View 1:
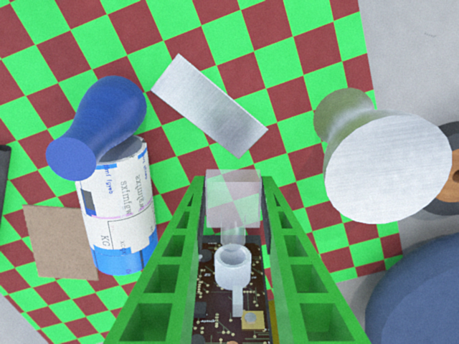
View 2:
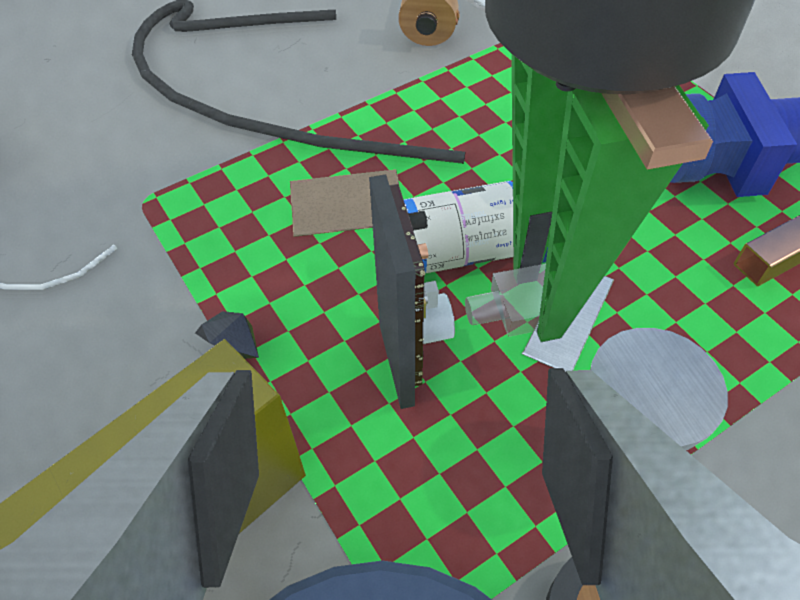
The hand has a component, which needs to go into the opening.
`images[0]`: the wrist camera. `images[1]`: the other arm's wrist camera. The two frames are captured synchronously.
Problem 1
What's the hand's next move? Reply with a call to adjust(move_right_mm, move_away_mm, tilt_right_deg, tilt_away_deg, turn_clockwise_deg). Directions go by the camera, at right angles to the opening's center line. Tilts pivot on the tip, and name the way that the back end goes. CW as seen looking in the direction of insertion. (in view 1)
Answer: adjust(0.0, 0.0, 0, 0, 0)
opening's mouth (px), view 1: (232, 255)
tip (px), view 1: (232, 242)
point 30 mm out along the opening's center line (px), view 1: (233, 200)
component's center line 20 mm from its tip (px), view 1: (233, 205)
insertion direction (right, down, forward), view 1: [0.00, 0.87, 0.48]
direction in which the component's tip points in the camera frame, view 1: [0.00, 0.87, 0.48]
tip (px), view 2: (468, 311)
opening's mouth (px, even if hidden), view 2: (449, 315)
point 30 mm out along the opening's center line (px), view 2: (526, 299)
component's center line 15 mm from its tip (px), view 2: (507, 303)
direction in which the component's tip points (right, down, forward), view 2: [-0.97, 0.19, -0.12]
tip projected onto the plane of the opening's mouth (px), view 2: (449, 315)
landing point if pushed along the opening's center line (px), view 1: (232, 255)
